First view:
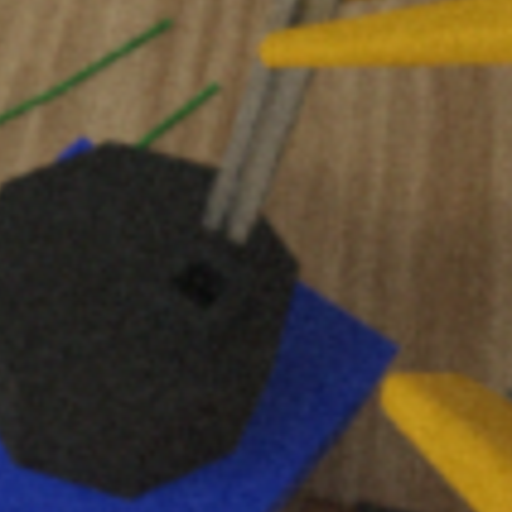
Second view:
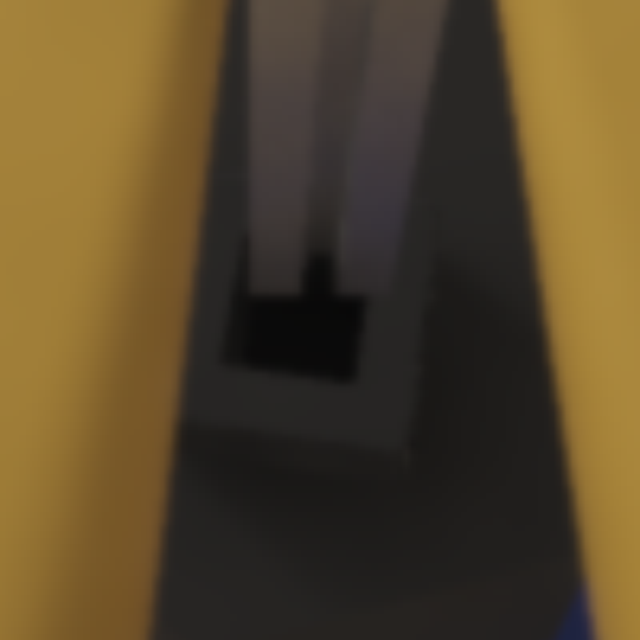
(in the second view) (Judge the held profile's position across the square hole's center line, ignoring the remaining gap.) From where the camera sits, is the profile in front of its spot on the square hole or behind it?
in front

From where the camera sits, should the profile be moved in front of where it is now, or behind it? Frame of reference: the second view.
behind

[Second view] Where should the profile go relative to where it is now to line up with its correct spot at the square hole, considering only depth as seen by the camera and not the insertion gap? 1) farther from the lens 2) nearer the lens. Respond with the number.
1

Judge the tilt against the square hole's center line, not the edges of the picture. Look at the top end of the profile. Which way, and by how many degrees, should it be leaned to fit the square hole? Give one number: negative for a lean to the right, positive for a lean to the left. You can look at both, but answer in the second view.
+2.4°

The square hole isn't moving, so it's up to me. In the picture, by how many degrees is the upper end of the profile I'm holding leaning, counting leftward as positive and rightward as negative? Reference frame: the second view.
-2.4°

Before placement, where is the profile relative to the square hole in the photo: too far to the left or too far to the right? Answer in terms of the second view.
It's too far to the right.

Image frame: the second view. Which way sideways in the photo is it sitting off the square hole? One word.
right

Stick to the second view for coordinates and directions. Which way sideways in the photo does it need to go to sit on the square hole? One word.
left

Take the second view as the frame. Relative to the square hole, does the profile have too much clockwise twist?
No.
